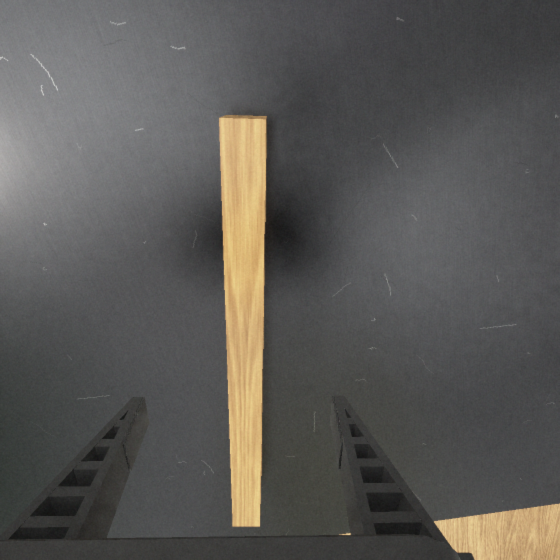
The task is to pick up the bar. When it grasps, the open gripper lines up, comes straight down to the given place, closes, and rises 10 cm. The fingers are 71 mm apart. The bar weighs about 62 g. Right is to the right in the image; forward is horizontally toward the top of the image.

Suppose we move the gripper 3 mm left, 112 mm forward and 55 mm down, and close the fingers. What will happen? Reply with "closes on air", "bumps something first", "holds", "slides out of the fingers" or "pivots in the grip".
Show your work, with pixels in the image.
Open fingertips: (139, 88) and (321, 89)
Their height above the table: 11 mm
Way in: clear.
Between the pads: nothing. They close 3 mm to the side of it.
Answer: closes on air
